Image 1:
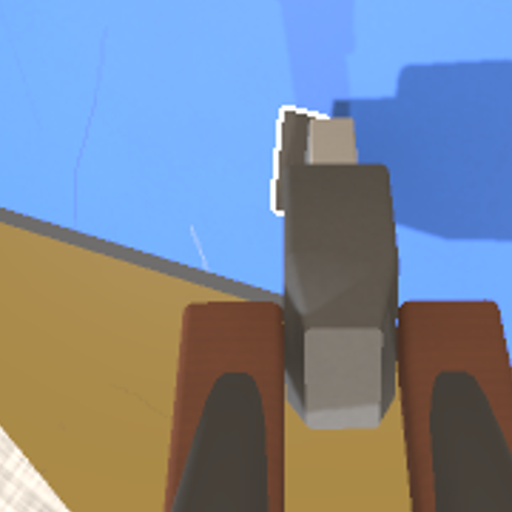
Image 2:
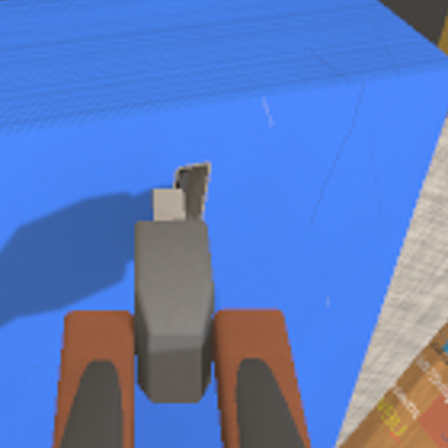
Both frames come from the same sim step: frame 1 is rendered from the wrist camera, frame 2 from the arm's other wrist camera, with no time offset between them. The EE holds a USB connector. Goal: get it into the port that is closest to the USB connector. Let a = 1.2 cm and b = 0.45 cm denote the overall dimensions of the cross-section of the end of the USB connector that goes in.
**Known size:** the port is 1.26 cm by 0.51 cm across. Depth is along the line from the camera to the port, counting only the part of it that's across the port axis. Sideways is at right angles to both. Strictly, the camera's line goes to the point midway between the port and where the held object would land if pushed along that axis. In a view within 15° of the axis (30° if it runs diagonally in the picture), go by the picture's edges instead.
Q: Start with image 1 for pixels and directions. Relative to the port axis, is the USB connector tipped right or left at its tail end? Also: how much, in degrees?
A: 22° right

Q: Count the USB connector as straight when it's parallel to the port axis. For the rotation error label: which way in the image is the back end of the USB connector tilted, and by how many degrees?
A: Right, 22°

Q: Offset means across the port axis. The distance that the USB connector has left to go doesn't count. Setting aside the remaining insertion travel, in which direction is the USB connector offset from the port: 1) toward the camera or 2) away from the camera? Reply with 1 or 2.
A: 1

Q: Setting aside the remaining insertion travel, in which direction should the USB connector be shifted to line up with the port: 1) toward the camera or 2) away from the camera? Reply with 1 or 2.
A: 2

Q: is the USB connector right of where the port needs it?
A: yes

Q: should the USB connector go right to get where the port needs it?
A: no

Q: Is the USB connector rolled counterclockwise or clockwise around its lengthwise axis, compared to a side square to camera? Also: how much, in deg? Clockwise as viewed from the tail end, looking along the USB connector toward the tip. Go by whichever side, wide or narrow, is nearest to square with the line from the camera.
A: 3° clockwise

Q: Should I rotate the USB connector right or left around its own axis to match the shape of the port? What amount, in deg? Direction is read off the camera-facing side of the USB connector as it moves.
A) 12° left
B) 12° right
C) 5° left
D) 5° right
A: D
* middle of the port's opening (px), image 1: [300, 165]
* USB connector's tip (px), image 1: [331, 165]
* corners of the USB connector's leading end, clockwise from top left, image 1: [309, 117], [353, 116], [352, 211], [310, 211]
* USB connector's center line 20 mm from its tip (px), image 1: [338, 289]
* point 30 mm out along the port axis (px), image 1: [176, 312]
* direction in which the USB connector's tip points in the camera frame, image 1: [0.02, -0.51, 0.86]
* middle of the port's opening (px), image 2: [188, 199]
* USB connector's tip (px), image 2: [167, 220]
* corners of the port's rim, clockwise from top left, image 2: [178, 169], [208, 163], [198, 228], [169, 233]
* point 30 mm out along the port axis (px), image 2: [285, 339]
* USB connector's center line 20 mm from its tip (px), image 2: [172, 306]
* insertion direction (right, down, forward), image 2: [-0.36, -0.57, 0.74]
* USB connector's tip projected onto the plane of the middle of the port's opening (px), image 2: [163, 214]
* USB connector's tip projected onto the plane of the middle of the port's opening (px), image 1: [336, 158]
